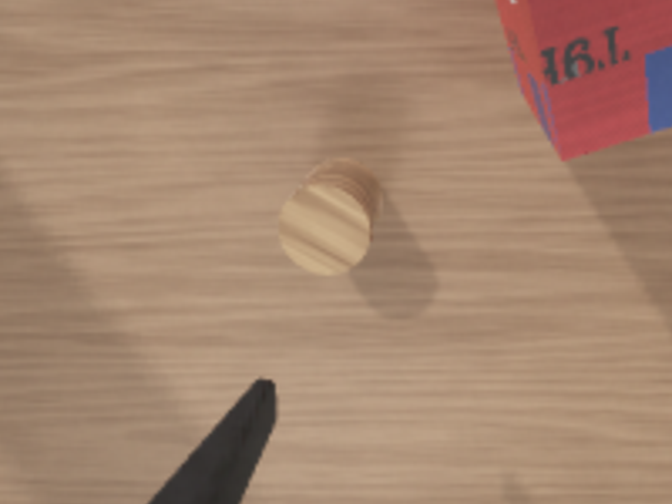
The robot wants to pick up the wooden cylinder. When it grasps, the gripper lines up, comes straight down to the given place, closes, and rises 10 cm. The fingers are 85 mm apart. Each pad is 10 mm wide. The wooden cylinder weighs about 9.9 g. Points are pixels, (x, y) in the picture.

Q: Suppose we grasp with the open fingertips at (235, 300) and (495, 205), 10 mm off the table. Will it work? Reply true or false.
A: false
